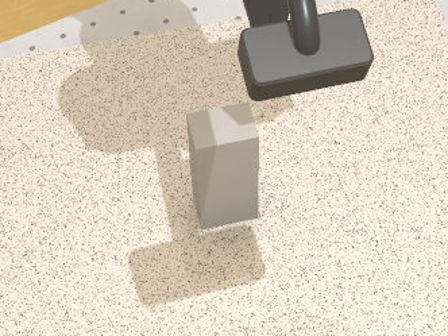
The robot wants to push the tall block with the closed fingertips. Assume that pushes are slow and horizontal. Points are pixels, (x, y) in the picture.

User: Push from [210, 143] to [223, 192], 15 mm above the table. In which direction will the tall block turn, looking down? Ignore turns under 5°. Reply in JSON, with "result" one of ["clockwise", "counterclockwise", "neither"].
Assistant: {"result": "neither"}
